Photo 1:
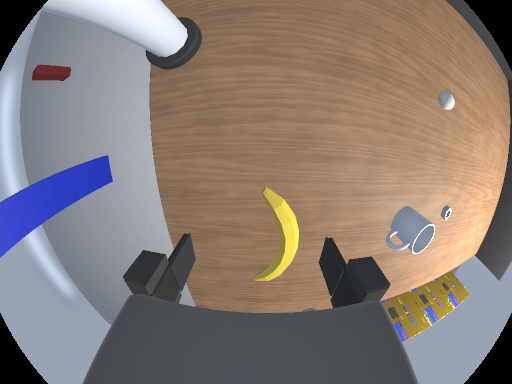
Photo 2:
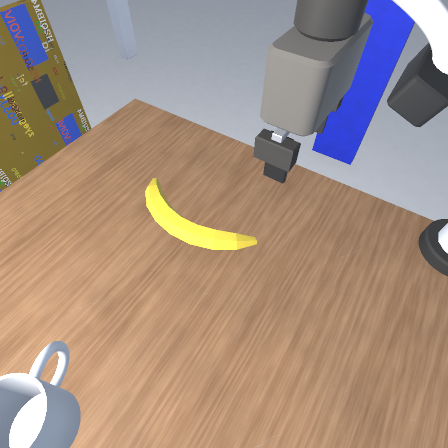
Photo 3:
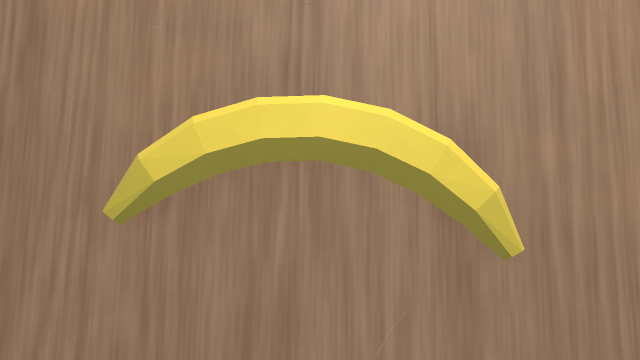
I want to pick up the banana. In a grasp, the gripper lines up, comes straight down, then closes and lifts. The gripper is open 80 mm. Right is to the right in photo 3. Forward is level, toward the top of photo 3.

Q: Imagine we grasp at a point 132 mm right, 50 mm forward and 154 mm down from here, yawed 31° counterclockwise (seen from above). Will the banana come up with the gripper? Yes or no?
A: No
